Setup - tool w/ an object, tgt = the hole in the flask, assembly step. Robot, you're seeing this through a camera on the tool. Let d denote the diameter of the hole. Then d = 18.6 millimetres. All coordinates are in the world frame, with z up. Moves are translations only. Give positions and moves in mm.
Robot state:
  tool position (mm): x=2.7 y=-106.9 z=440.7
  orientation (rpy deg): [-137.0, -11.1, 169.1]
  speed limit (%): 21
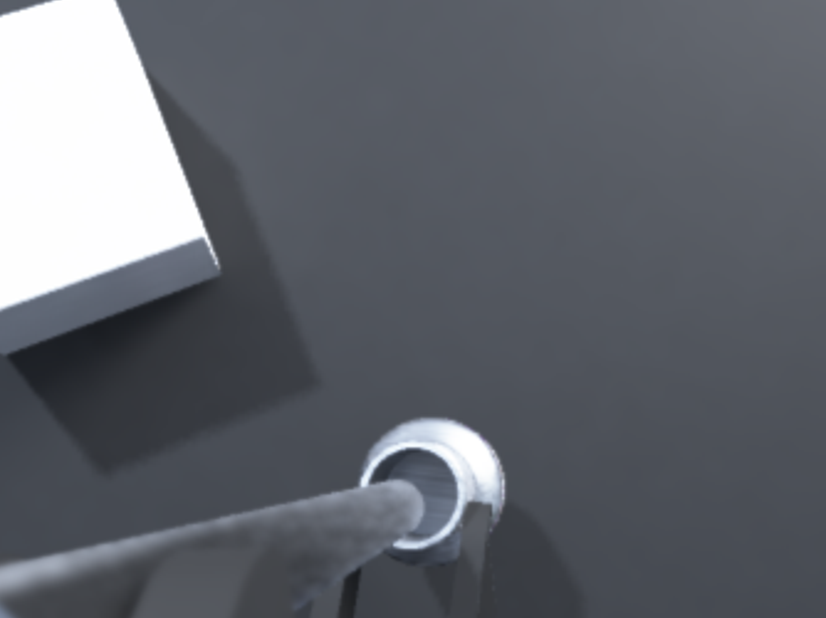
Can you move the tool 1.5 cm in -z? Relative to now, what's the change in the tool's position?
x=0.0 y=0.0 z=-15.0
